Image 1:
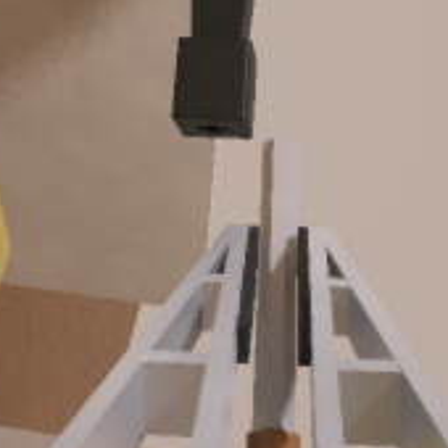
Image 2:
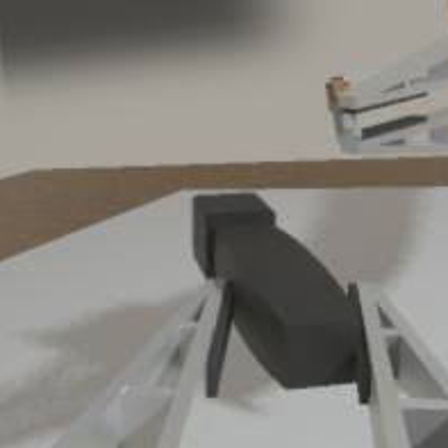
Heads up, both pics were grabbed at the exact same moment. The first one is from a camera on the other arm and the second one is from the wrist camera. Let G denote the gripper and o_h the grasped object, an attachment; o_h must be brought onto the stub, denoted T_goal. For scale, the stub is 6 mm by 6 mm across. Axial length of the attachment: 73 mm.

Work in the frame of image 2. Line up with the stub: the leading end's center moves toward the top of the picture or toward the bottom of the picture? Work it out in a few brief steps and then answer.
Leading end at [224, 225], stub at [349, 139]
Gap along the axis ≈ 21.2 mm
Pushed straight on, it lands at [232, 199]
Its miss has a component of 62.7 px toward the bottom of the picture
Scale that way ≈ 3.82 px/mm
Offset = 62.7 / 3.82 = 16.4 mm
Answer: Up
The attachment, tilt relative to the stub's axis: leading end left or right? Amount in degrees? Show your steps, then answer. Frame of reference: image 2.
Leading end at [224, 225]
50 mm back along its center line: [281, 300]
If it were straight, that would be at [198, 315]
The difference has a component of 82.9 px right
At about 5.71 px/mm, that's 82.9 / 5.71 = 14.5 mm
Its back end leans asin(14.5 / 50) = 17° that way, so its leading end points left
Answer: Left, 17 degrees
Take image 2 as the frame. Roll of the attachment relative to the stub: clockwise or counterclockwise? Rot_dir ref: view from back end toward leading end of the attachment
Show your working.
Across its leading end, its midline runs from [192, 227] to [256, 223]
Matched to the stub, that would run from [192, 229] to [256, 221]
So it's rolled about 3° clockwise
Answer: Clockwise
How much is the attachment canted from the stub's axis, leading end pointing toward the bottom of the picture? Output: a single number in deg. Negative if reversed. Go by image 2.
+3
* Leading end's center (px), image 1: [213, 129]
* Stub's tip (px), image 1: [280, 141]
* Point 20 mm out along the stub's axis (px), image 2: [354, 158]
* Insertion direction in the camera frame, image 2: [0.10, -0.24, 0.97]
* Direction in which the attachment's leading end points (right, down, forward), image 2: [-0.19, -0.19, 0.96]
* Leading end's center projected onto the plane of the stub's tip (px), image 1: [206, 220]
